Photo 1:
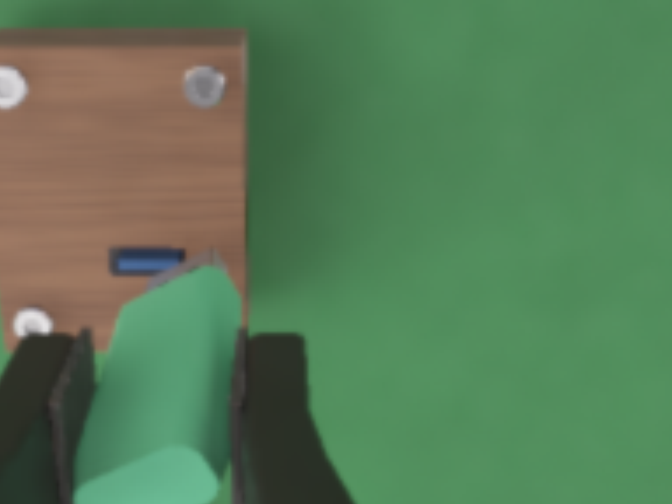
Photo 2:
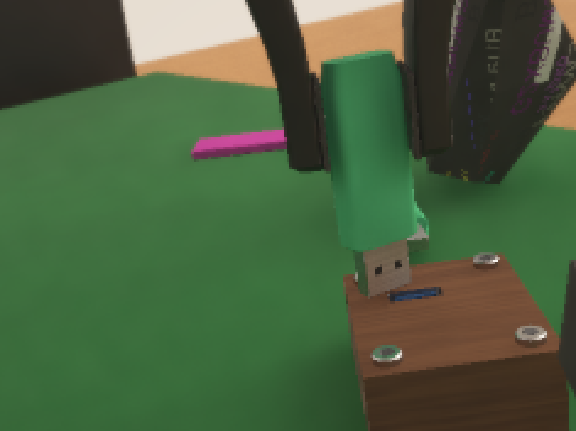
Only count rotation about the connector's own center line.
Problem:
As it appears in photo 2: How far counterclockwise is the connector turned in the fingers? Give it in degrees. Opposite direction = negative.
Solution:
28
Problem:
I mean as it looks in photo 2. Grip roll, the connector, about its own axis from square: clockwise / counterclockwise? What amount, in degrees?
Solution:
28° counterclockwise
